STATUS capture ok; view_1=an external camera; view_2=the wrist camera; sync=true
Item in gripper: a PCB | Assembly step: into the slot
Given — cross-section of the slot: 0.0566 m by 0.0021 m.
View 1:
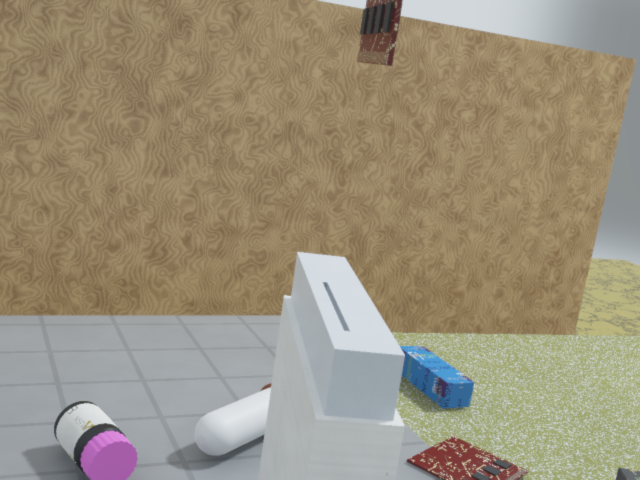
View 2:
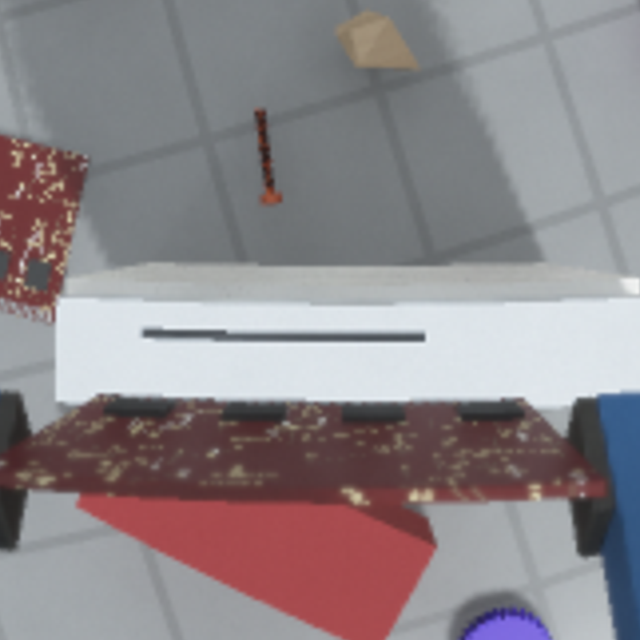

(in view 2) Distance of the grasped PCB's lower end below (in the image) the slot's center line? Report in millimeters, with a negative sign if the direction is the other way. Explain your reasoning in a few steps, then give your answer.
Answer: Leading end at (310,406), slot at (282,337)
Gap along the axis ≈ 84.6 mm
Pushed straight in, it lands at (320,345)
Its miss has a component of 8.0 px down in the image
Scale that way ≈ 4.92 px/mm
Offset = 8.0 / 4.92 = 1.6 mm
Final answer: 1.6
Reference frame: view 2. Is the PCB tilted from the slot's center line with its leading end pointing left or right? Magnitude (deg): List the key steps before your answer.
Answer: Leading end at (310,406)
50 mm back along its center line: (290,481)
If it were straight, that would be at (298,481)
The difference has a component of 7.6 px left
At about 10.87 px/mm, that's 7.6 / 10.87 = 0.7 mm
Its back end leans asin(0.7 / 50) = 1° that way, so its leading end points right
Final answer: 1 degree right
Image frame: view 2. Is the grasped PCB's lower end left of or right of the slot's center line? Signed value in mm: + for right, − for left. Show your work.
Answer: Leading end at (310,406), slot at (282,337)
Gap along the axis ≈ 84.6 mm
Pushed straight in, it lands at (320,345)
Its miss has a component of 37.7 px right
Scale that way ≈ 5.06 px/mm
Offset = 37.7 / 5.06 = 7.5 mm
Final answer: 7.5
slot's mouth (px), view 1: (334,304)
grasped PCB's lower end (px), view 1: (372,63)
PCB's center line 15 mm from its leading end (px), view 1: (379,18)
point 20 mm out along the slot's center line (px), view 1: (343,250)
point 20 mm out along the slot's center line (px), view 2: (277,346)
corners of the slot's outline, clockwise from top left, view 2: (142,328), (423,331), (423,342), (142,338)
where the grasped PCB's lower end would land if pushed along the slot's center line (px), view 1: (336,298)
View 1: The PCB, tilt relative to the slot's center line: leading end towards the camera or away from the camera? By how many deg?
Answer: 1 degree away
